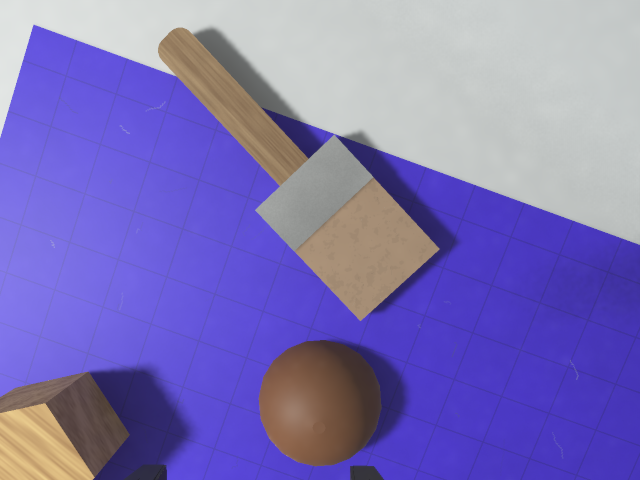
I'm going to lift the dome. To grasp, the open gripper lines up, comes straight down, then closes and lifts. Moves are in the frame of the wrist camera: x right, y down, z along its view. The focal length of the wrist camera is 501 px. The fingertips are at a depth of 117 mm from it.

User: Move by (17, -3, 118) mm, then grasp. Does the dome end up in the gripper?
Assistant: No.

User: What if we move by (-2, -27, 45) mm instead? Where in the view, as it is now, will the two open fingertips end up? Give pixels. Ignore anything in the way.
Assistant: (204, 325) and (337, 325)
